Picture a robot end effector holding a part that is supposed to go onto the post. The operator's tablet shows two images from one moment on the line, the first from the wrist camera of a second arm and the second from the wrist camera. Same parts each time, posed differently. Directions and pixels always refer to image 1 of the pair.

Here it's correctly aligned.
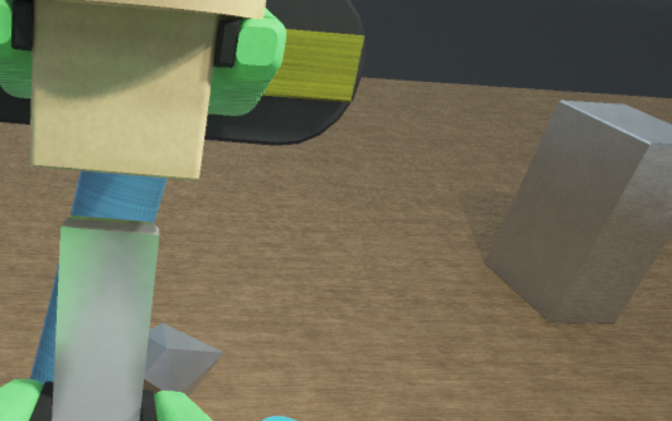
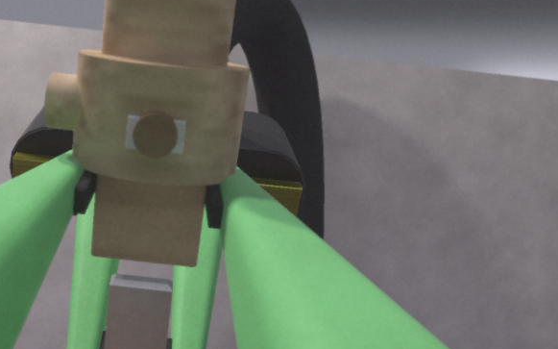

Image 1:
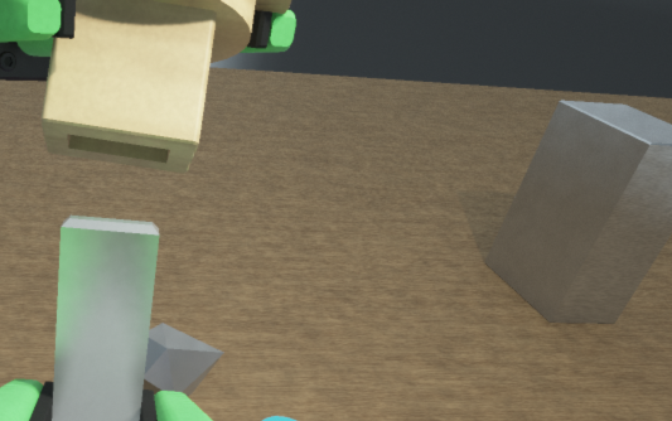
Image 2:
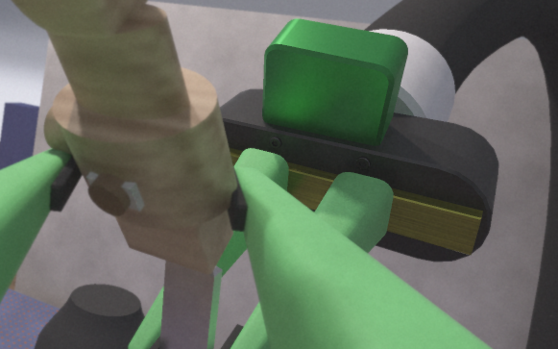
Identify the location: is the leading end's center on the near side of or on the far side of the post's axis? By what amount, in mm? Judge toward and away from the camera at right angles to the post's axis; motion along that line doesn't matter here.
Far side, 7.4 mm
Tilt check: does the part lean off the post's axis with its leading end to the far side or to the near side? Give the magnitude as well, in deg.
Near side, 27°
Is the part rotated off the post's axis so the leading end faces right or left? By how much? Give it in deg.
Left, 4°
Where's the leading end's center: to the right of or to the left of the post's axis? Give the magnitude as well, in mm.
Right, 0.2 mm
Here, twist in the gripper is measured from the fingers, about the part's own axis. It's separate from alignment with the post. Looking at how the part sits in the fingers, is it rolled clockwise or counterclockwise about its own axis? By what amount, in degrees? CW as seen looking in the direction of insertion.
Clockwise, 26°
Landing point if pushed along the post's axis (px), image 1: [113, 209]
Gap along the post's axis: 8.5 mm

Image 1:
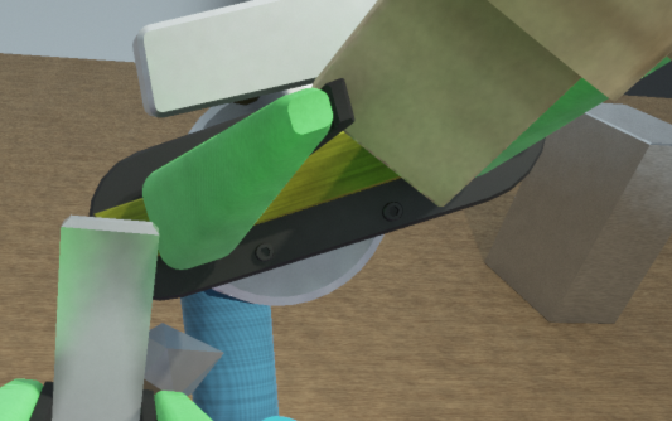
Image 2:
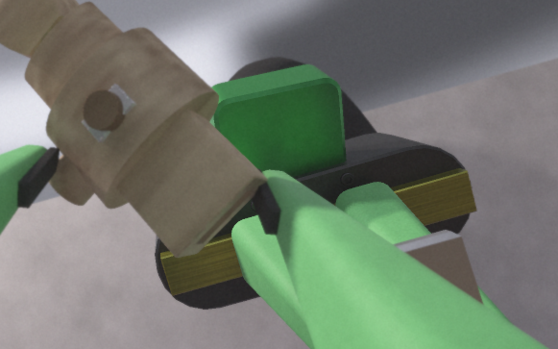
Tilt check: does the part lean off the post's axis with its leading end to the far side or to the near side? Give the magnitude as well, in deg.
Far side, 16°
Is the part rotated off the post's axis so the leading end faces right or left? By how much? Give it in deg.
Left, 29°
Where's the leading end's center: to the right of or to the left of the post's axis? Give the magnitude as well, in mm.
Right, 32.4 mm
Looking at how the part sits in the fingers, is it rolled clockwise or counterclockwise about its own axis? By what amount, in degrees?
Clockwise, 34°
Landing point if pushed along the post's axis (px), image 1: [352, 243]
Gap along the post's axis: 13.0 mm
